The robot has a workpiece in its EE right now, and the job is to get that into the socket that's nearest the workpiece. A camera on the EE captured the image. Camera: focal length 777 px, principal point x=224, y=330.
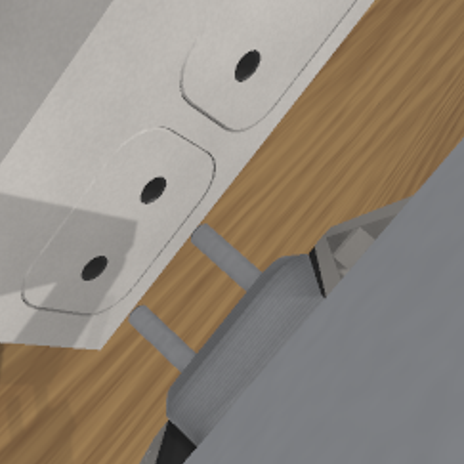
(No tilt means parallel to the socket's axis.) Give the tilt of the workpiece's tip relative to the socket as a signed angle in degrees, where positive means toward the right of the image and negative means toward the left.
-2°
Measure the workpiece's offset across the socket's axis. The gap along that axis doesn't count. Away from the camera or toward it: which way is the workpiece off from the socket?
toward
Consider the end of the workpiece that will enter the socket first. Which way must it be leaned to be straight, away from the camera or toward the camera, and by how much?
Away from the camera, 7°
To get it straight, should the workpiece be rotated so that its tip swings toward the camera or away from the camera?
Away from the camera
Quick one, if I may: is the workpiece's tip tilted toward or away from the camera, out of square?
Toward
